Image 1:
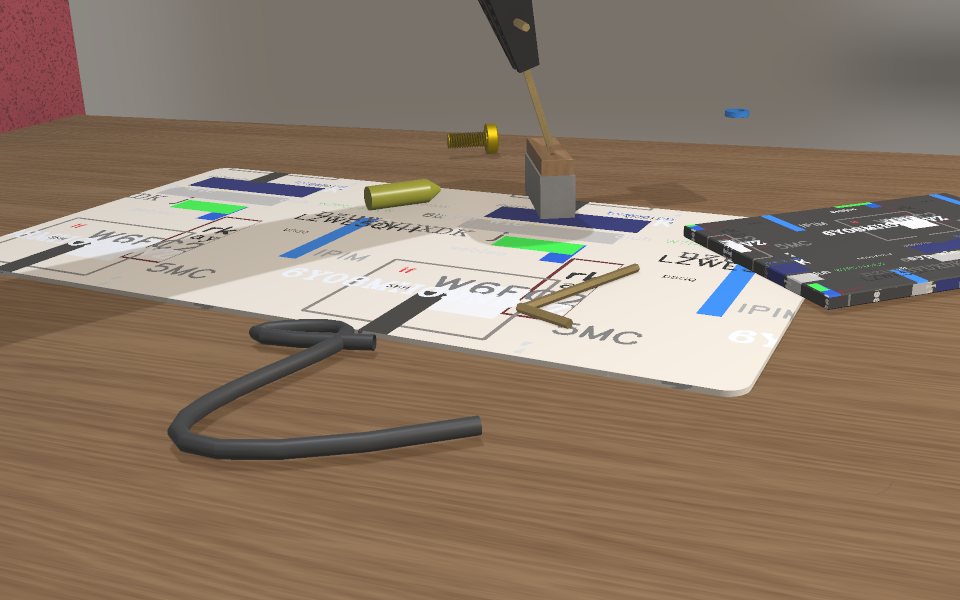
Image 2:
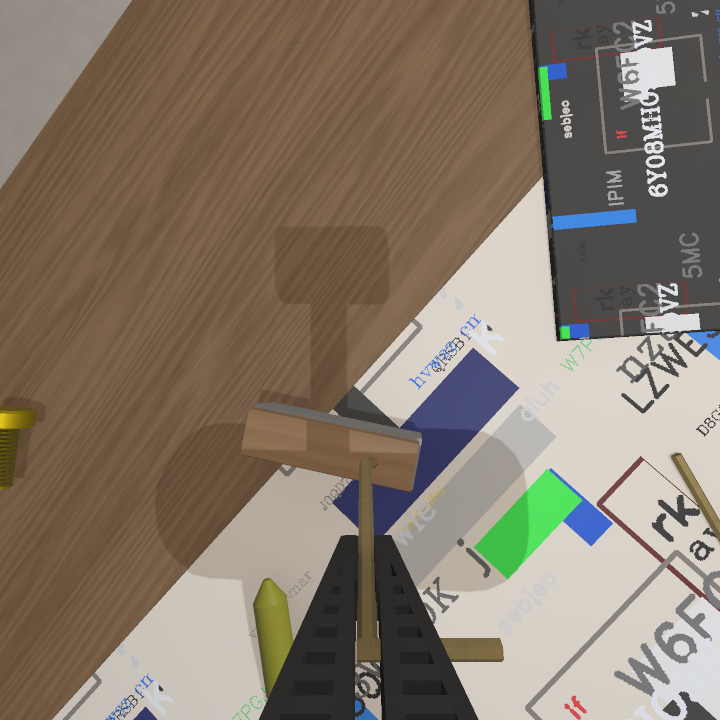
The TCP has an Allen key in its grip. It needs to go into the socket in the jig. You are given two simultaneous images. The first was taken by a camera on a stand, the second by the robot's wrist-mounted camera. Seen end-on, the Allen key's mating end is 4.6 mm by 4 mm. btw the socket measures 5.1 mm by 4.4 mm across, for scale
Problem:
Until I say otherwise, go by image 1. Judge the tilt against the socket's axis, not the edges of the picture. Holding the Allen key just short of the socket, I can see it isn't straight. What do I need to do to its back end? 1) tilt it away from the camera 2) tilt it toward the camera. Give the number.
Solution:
1
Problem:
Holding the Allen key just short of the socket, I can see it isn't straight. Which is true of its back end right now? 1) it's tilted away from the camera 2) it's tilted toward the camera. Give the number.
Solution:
2
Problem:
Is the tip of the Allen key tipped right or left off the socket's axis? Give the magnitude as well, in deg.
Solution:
right, 16°
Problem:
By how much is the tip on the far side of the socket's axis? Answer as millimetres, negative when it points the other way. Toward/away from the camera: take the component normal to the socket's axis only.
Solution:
2
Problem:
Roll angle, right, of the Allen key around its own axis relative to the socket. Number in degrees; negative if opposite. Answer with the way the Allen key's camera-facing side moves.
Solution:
11
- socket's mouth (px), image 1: [550, 154]
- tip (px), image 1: [550, 146]
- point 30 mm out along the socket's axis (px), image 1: [550, 103]
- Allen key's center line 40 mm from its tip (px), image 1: [530, 84]
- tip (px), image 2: [365, 463]
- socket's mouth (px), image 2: [371, 462]
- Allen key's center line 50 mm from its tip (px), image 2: [366, 553]
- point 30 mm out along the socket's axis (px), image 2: [363, 478]
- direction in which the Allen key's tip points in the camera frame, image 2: [0.01, -0.28, 0.96]
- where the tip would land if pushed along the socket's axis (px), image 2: [366, 461]
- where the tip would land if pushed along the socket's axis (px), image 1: [550, 153]
